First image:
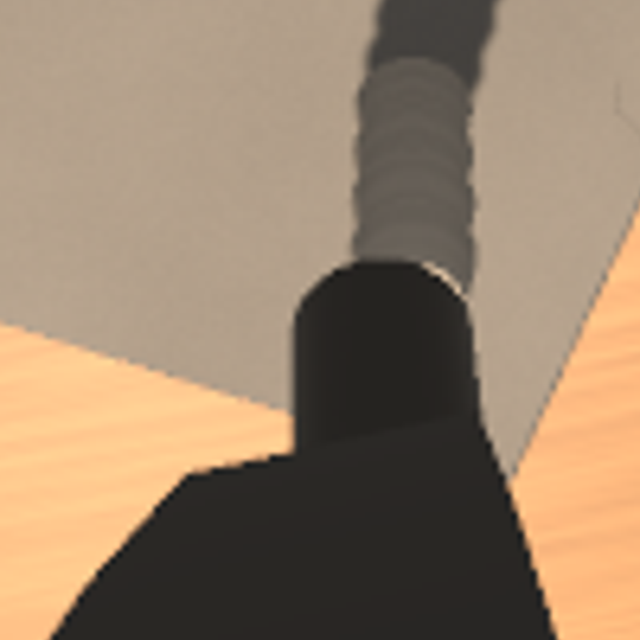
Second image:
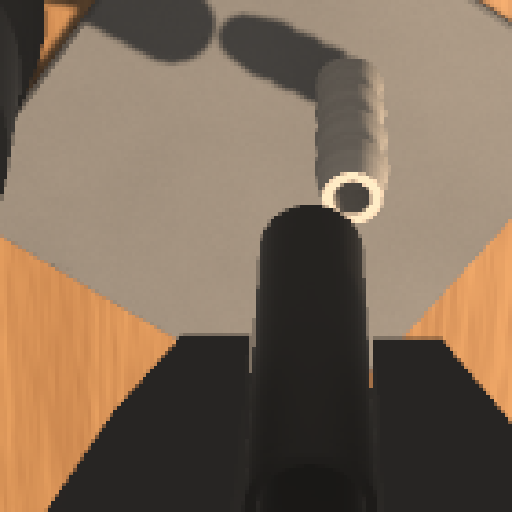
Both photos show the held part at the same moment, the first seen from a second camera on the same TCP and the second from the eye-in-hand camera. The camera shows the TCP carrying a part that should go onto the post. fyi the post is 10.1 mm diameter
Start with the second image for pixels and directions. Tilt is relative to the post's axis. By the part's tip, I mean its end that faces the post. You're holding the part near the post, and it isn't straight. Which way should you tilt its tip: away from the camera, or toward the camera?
toward
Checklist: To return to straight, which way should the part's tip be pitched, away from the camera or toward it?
The tip should be pitched 3° toward the camera.
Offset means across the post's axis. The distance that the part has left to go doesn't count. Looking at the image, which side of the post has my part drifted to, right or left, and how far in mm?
Left, 5.2 mm
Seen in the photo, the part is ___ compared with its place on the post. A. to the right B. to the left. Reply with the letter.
B
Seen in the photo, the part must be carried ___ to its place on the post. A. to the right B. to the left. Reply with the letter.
A
